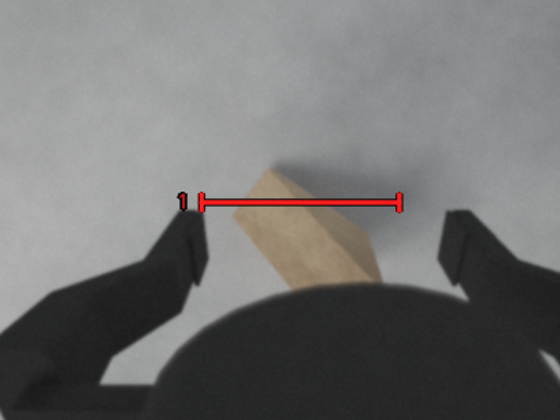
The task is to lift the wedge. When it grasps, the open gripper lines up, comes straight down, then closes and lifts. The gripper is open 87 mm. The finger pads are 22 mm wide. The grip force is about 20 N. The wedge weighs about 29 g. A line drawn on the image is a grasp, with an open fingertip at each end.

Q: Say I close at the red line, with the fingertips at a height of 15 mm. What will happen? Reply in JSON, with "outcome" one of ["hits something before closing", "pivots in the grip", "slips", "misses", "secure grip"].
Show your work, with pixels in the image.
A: Open fingertips: [201, 202] and [399, 202]
Way in: clear.
The fingers overlap it by 15 mm from their tips.
They meet a corner or a slope.
That's too steep for friction to hold.
Answer: {"outcome": "slips"}
